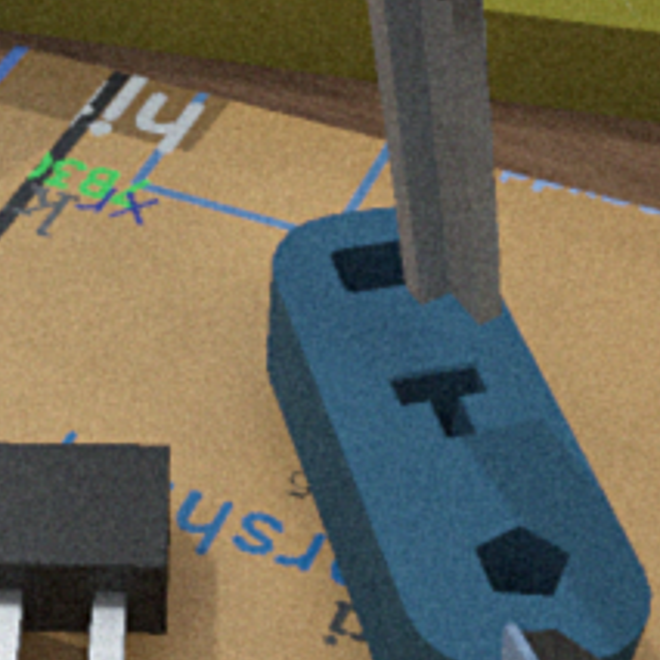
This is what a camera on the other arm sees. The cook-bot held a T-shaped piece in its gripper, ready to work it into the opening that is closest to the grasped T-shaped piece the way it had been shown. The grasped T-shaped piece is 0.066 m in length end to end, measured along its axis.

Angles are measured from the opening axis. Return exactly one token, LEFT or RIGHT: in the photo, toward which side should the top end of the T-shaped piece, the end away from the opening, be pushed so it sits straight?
RIGHT

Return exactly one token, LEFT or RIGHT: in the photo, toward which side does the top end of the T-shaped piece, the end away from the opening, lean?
LEFT

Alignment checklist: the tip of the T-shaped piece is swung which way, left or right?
right

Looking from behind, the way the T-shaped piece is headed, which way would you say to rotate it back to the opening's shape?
Clockwise.

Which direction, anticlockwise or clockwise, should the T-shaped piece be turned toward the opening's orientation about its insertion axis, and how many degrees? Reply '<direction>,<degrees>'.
clockwise,11

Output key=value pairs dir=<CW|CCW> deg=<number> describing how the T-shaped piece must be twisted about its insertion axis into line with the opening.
dir=CW deg=11

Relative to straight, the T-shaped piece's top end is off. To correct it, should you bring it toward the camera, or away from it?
away

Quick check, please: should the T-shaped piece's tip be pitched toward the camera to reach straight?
Yes
